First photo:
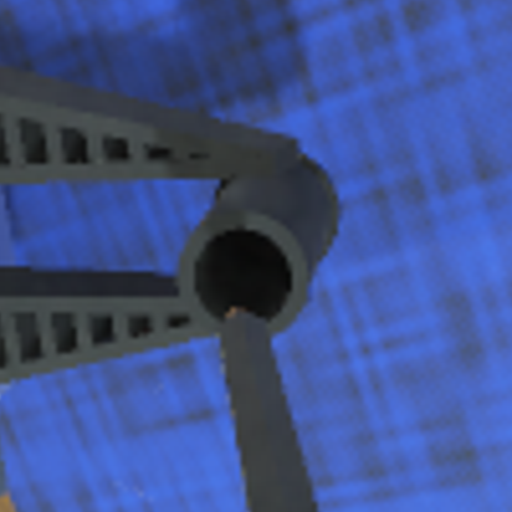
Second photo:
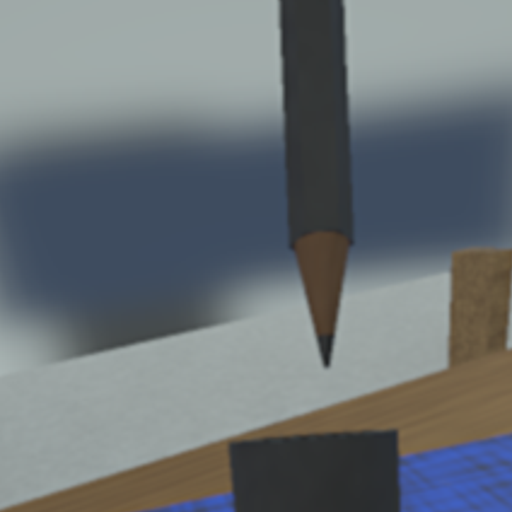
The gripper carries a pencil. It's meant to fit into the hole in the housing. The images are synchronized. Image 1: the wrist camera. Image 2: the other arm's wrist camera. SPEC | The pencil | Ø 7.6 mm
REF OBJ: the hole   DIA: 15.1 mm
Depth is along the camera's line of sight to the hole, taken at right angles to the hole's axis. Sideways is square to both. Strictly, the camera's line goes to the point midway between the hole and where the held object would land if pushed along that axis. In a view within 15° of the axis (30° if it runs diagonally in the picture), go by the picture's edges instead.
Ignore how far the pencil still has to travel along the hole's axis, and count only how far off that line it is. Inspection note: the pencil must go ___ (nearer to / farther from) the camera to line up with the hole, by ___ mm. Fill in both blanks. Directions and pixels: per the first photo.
Nearer to, 1.9 mm

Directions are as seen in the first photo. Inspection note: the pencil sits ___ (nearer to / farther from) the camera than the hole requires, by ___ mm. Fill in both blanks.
Farther from, 1.9 mm

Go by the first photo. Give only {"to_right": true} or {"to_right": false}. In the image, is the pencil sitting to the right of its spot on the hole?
{"to_right": true}

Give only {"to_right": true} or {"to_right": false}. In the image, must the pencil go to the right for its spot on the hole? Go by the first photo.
{"to_right": false}

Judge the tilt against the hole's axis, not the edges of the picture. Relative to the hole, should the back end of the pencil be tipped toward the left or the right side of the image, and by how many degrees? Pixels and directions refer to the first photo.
Toward the left side, 10 degrees

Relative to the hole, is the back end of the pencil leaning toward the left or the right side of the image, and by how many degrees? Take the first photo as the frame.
Toward the right side, 10 degrees
